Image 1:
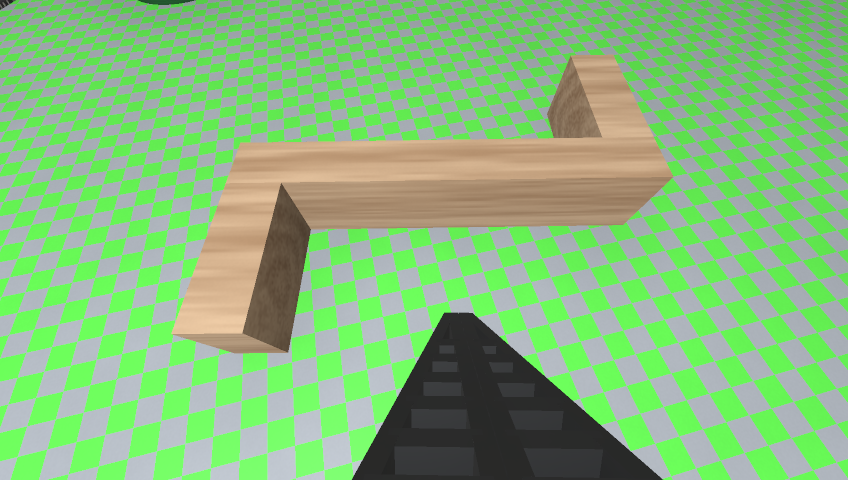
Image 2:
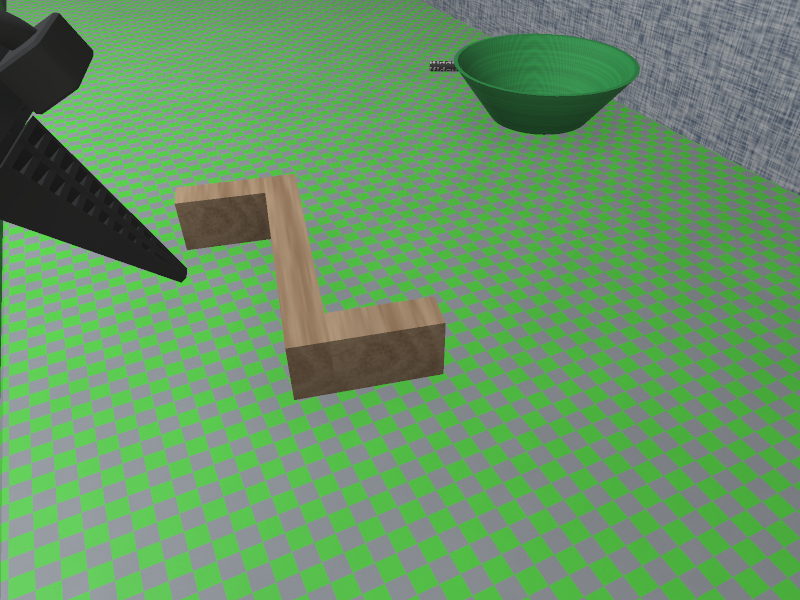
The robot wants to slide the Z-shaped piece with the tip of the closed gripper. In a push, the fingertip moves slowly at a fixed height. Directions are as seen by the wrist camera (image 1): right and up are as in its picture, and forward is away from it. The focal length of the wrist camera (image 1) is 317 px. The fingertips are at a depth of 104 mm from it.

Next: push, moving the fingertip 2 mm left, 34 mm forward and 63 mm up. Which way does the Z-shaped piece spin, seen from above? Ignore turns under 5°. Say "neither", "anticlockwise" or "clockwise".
neither

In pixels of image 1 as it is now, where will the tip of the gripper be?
(445, 154)

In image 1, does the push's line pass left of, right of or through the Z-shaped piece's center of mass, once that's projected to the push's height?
Through it
